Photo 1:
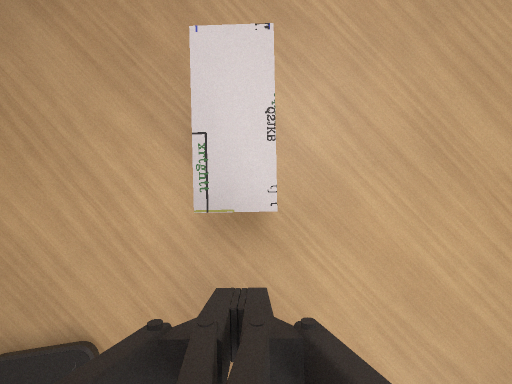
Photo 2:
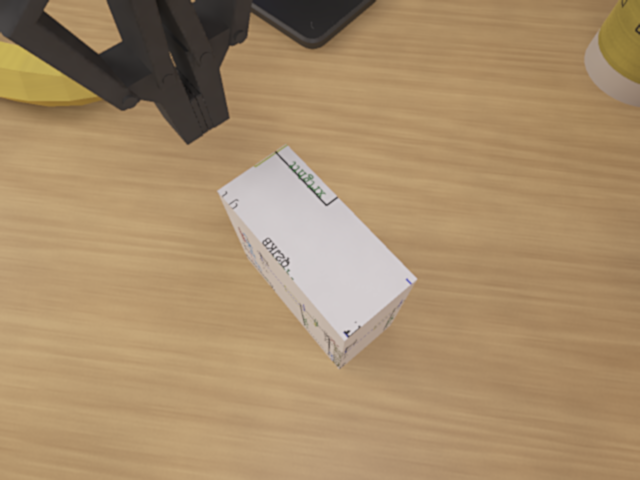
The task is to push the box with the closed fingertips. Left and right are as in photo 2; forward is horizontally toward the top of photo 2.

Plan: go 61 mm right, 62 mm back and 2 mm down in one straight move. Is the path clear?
No
